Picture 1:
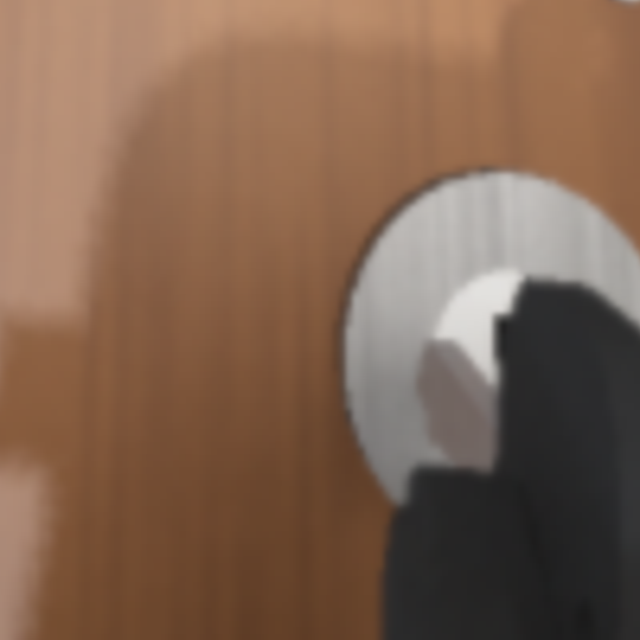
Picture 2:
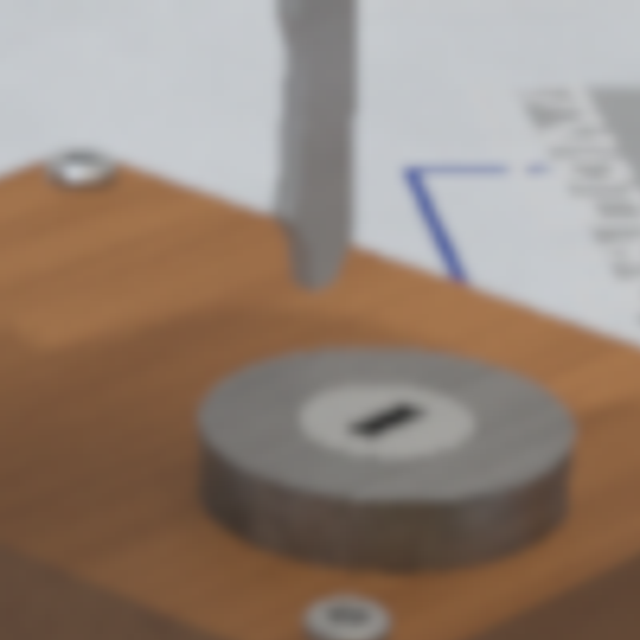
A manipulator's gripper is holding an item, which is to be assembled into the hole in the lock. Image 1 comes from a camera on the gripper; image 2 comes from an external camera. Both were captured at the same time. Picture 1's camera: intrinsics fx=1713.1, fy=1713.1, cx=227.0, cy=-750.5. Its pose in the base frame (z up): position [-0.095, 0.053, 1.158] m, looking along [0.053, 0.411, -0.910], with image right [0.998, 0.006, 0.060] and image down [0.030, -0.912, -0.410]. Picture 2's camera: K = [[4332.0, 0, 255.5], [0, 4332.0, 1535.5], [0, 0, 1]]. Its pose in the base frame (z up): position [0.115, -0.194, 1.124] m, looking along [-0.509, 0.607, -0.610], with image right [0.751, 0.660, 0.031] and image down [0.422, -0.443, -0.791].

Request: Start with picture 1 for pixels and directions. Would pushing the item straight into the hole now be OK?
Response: Not yet. Swing the item's back end 4° up in the image, pivoting on its tip. Roll it 6° counterclockwise, as seen from its back end. Shift the item 7.5 mm right. Then guide it straight in.
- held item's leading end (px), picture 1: (432, 377)
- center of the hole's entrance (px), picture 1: (510, 362)
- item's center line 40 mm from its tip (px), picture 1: (571, 584)
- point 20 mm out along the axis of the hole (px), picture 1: (572, 415)
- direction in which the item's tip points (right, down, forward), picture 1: [-0.07, 0.35, 0.94]
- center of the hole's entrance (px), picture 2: (386, 421)
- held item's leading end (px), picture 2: (312, 283)
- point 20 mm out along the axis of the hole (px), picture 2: (401, 135)
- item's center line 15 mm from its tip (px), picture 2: (312, 71)
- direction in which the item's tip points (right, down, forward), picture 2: [0.01, 0.76, 0.66]
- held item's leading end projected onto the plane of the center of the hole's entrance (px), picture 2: (308, 389)
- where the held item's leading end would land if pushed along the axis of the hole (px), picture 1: (415, 358)
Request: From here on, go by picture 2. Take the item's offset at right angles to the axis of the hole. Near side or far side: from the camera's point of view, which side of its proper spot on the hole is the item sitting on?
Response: Far side
